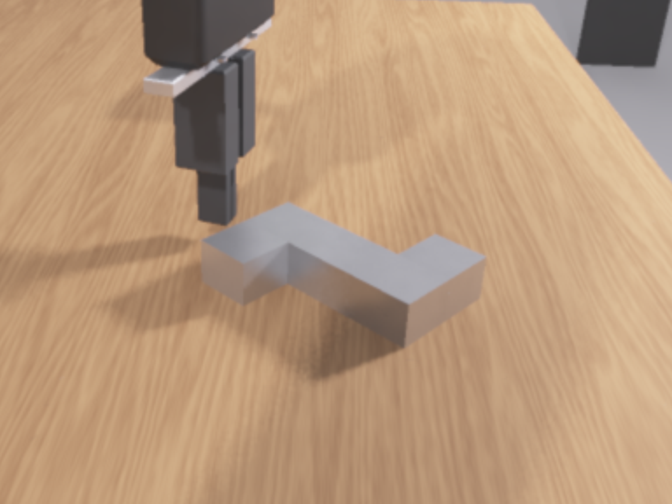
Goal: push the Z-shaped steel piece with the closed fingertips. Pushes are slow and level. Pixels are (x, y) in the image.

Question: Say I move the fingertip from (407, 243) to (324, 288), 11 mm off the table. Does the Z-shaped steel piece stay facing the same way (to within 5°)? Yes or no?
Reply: No
